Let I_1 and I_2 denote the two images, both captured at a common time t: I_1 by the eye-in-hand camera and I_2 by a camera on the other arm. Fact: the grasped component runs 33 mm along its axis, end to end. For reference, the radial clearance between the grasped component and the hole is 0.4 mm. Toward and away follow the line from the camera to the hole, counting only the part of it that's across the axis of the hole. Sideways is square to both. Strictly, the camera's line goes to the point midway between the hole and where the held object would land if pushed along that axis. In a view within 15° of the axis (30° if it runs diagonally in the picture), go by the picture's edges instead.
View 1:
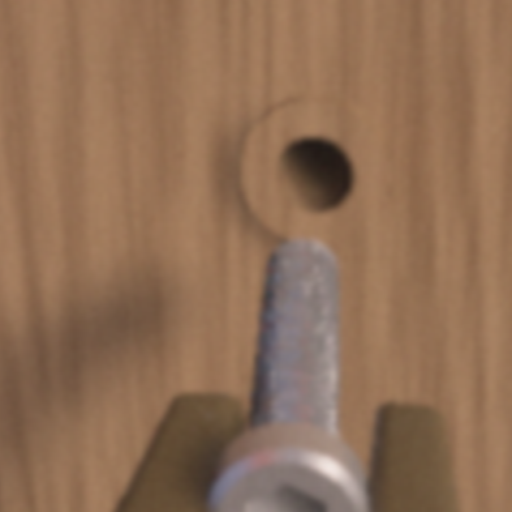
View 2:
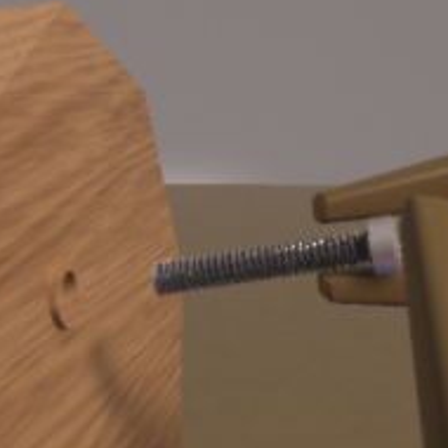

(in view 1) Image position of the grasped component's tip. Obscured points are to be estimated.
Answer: (301, 272)
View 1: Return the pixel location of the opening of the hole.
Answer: (315, 174)
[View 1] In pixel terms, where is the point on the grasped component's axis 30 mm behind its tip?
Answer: (289, 489)
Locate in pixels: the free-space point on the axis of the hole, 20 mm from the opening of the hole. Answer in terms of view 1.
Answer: (275, 265)
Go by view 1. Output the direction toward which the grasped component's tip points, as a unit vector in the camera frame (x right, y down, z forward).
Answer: [-0.06, -0.50, 0.87]
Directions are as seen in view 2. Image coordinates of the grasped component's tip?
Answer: (156, 279)
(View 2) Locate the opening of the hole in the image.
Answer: (70, 290)
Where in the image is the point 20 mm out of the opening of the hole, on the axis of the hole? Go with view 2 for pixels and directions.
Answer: (209, 286)
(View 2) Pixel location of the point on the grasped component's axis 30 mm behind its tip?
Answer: (371, 247)
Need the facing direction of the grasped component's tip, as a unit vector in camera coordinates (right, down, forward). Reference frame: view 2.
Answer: [-0.96, 0.15, 0.25]
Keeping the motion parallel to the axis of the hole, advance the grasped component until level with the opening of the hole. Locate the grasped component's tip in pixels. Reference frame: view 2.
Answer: (77, 281)
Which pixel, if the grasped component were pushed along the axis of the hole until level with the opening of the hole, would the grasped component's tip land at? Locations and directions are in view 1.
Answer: (322, 218)
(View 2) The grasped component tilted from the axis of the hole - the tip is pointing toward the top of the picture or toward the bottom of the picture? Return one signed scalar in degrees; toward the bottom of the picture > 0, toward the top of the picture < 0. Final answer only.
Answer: 6
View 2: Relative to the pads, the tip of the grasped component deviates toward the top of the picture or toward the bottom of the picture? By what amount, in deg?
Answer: down, 6°
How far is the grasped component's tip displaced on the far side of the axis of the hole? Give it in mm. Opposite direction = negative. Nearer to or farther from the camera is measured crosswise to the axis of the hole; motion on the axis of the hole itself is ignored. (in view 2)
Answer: 3
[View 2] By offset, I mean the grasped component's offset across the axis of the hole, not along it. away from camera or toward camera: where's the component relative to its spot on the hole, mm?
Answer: away from camera, 3 mm
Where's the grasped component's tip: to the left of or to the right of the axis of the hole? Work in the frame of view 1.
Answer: right
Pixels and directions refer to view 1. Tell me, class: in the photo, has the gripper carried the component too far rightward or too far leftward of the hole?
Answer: It has carried it too far rightward.
